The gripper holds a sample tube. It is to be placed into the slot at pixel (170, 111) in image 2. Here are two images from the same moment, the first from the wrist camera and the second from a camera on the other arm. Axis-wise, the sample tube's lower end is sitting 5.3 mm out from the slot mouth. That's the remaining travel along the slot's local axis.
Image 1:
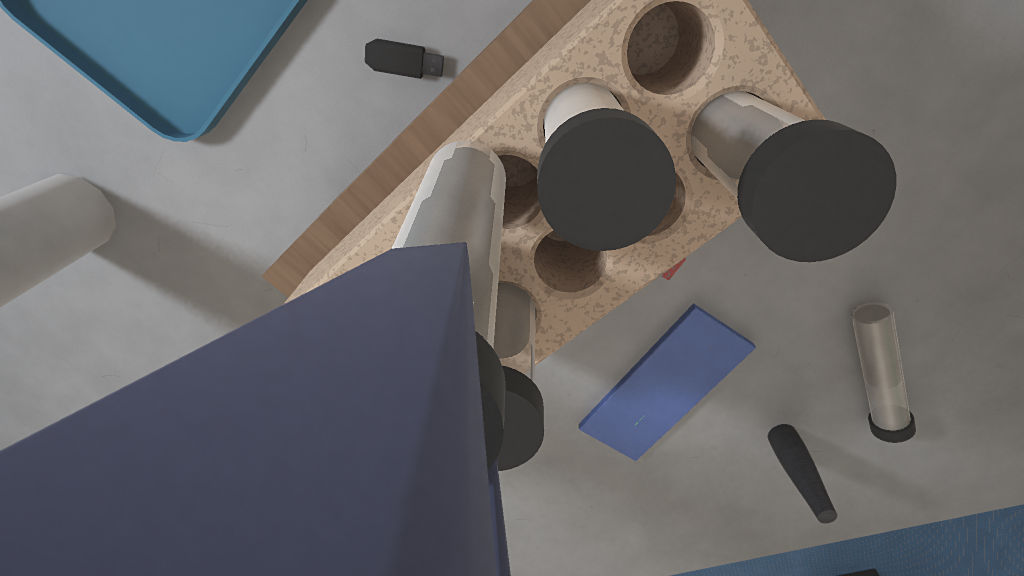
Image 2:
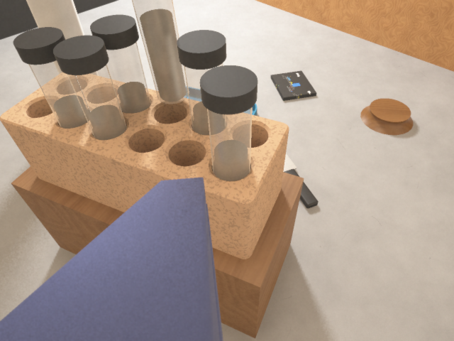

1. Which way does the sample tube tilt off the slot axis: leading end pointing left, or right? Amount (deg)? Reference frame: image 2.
Right, 2 degrees
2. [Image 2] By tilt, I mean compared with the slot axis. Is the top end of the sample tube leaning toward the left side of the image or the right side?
Left side
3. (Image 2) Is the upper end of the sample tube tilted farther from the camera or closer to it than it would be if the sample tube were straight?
closer
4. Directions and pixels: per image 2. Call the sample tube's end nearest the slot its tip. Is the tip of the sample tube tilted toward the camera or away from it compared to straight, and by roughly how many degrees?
Away from the camera, 2°
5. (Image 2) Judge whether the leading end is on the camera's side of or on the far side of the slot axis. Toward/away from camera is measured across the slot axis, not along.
Far side
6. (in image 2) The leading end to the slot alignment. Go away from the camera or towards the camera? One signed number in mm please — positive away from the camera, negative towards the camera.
-13.8
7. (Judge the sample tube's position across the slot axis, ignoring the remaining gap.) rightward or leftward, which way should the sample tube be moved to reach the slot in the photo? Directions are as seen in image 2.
leftward
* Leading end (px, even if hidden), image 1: (467,178)
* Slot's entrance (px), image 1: (506,194)
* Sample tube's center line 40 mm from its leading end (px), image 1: (454,228)
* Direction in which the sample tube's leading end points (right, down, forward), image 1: [0.01, -0.50, 0.87]
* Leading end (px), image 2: (173,95)
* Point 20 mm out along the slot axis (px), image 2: (166,89)
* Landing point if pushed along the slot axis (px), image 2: (174,100)
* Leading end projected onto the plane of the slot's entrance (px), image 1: (468,173)
